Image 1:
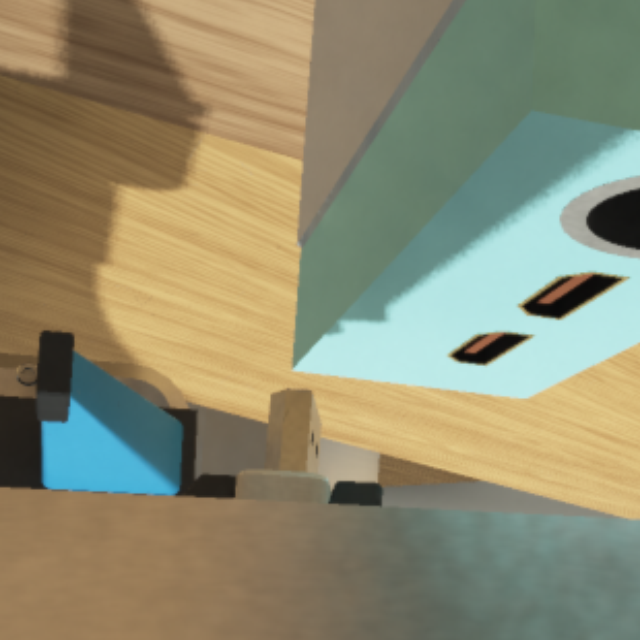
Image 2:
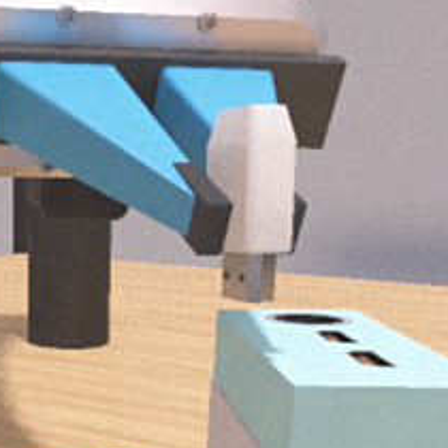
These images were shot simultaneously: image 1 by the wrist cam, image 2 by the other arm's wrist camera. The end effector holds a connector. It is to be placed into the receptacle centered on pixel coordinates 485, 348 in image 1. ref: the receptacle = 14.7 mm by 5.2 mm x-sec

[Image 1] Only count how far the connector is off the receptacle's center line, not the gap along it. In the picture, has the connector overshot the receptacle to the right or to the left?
It has overshot to the left.
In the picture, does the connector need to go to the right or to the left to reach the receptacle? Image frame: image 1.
It needs to go to the right.
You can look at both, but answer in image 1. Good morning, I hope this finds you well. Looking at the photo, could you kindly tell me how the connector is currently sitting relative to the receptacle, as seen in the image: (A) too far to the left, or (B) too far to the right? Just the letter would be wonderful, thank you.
A
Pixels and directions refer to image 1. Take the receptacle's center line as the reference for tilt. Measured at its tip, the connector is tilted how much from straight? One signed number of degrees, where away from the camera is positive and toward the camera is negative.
+2.3°
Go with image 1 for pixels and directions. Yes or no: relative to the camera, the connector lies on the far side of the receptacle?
No
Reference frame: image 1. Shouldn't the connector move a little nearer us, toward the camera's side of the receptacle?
No
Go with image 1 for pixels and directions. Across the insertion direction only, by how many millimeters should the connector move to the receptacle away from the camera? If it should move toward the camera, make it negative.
+9 mm
